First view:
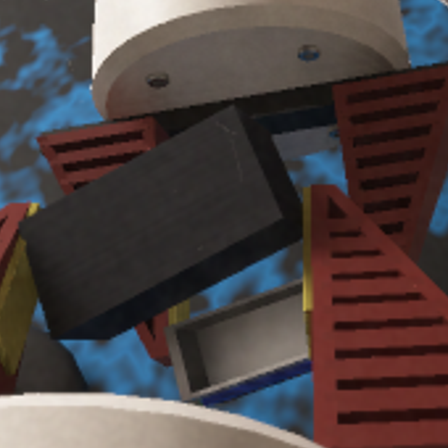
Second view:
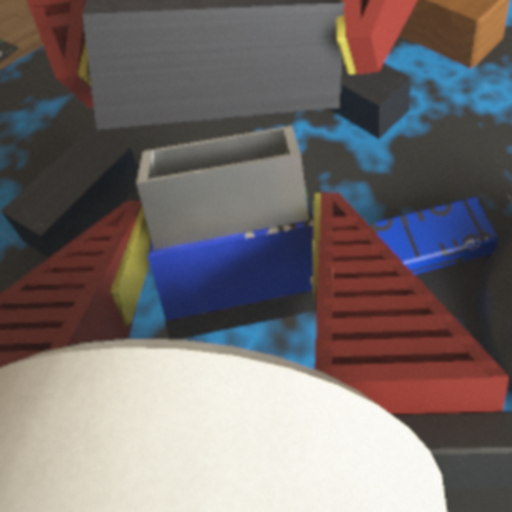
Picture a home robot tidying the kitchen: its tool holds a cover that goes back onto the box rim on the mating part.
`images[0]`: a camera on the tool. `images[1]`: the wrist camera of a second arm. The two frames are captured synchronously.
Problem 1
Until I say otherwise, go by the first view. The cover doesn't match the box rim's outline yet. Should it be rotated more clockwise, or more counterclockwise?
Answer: It should be rotated more clockwise.

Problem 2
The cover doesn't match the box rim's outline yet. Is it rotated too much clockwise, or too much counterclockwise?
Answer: It's rotated too much counterclockwise.

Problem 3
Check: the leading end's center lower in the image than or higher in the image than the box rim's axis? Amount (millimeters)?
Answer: 15 mm higher

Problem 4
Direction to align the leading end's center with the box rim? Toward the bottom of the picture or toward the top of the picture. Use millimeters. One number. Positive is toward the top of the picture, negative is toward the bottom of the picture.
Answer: -15

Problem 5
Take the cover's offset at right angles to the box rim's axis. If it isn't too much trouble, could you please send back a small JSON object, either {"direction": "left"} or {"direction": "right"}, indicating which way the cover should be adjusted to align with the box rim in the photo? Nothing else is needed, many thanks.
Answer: {"direction": "right"}

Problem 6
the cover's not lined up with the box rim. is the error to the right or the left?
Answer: to the left

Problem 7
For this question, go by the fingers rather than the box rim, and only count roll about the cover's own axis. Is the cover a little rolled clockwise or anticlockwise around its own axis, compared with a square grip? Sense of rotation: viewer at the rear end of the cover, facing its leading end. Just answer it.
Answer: Anticlockwise

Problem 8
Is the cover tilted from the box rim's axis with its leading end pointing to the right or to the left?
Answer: Right

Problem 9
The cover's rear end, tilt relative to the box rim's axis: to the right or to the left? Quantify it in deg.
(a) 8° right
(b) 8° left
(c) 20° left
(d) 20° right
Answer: b

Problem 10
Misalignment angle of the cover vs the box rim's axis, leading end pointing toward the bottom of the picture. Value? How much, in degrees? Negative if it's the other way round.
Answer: -1
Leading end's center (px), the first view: [191, 234]
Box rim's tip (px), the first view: [257, 333]
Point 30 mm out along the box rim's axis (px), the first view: [222, 328]
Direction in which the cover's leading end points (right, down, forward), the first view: [0.28, 0.33, 0.90]
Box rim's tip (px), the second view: [219, 152]
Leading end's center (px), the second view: [217, 95]
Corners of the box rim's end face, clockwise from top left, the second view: [143, 151], [292, 125], [300, 154], [136, 183]
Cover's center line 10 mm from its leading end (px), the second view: [215, 42]
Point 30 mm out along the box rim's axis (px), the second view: [193, 20]
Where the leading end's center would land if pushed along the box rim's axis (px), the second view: [235, 193]
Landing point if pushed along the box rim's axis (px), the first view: [218, 249]

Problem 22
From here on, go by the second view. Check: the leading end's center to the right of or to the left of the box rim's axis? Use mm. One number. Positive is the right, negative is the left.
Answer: 2

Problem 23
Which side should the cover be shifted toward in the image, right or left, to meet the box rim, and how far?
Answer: Left, 2 mm
